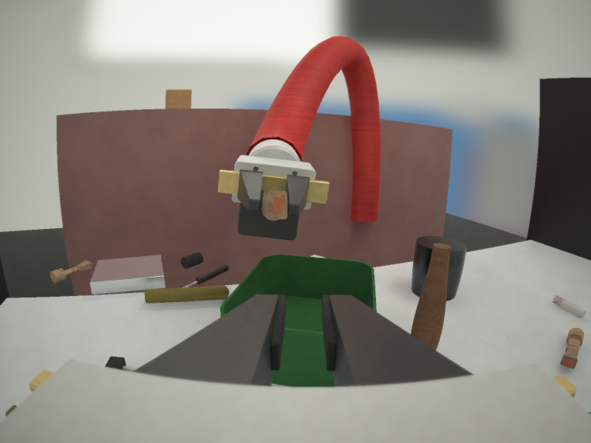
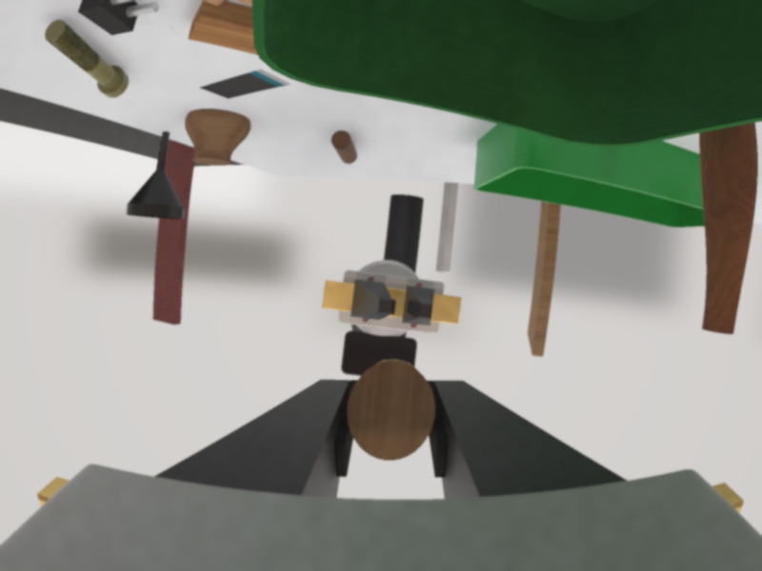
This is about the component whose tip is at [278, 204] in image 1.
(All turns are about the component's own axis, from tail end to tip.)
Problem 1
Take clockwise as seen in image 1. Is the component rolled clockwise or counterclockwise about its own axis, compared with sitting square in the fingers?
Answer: Counterclockwise
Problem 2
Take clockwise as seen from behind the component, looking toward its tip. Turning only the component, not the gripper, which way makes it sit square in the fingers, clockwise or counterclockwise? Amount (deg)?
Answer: Counterclockwise, 6°
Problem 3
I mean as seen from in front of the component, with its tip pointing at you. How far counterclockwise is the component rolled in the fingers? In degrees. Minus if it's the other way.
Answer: +6
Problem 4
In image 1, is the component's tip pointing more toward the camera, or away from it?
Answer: Toward
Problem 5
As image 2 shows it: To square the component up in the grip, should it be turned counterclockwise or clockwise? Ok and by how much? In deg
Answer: Counterclockwise, 6°
